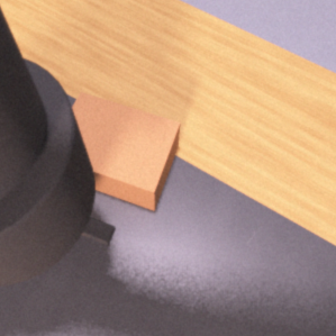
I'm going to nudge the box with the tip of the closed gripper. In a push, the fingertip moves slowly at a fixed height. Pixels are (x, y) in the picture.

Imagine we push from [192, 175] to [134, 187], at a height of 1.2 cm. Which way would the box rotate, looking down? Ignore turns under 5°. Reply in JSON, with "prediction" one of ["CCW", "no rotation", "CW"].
{"prediction": "CW"}

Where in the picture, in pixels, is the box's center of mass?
[117, 150]

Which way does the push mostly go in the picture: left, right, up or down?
left
